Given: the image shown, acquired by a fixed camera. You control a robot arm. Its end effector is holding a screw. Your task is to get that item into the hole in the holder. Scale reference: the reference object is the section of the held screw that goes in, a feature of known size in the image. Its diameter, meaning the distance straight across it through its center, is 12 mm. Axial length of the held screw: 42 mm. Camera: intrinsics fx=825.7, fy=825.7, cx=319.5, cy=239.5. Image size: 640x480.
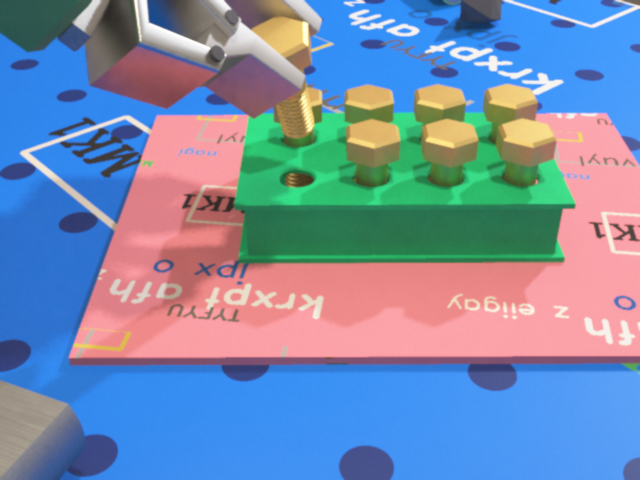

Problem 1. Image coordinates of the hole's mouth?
(296, 177)
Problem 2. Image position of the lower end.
(298, 127)
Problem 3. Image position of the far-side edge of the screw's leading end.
(297, 115)
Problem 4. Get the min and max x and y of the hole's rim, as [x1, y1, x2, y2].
[279, 168, 314, 186]
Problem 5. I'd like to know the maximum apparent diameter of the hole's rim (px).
36 px
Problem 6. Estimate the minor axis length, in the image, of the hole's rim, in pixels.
18 px
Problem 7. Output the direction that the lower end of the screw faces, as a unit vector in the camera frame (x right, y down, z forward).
[0.13, 0.58, 0.81]
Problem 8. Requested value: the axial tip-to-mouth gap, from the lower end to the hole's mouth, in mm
20.6 mm
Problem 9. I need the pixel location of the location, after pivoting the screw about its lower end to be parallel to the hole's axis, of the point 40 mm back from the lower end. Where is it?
(295, 16)
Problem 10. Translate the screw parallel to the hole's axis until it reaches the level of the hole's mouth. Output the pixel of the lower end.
(299, 177)
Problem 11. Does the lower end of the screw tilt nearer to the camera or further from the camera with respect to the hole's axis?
further
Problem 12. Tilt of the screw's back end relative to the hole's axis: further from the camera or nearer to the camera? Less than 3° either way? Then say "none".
nearer
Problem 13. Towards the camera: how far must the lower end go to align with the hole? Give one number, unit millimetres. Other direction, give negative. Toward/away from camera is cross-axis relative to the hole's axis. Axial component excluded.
-0.3
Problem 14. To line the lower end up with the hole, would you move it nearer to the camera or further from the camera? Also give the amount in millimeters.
further, 0.3 mm
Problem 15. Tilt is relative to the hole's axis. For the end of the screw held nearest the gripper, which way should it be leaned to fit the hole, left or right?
right
